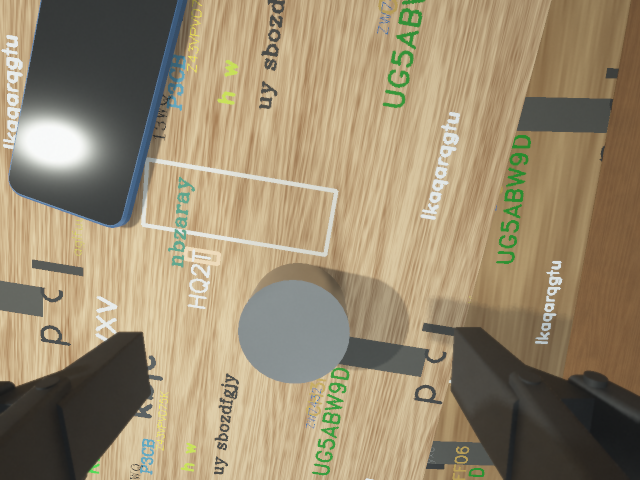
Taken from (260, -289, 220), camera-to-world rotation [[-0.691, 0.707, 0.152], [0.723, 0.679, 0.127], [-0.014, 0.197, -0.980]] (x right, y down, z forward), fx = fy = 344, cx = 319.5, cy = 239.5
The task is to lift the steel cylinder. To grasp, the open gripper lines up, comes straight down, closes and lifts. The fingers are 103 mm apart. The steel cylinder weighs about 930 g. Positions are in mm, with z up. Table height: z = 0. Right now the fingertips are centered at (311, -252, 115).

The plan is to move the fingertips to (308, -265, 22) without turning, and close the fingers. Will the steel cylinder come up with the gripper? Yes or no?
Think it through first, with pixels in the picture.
Open fingertips: (211, 260) and (384, 257)
Their height above the table: 22 mm
Way in: clear.
The fingers overlap it by 14 mm from their tips.
They meet a corner or a slope.
That's too steep for friction to hold.
Answer: No

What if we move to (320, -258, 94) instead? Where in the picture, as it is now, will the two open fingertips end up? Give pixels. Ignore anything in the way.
(149, 338) and (407, 335)

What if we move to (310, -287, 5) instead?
(191, 233) and (352, 230)

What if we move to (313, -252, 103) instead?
(161, 348) and (438, 345)
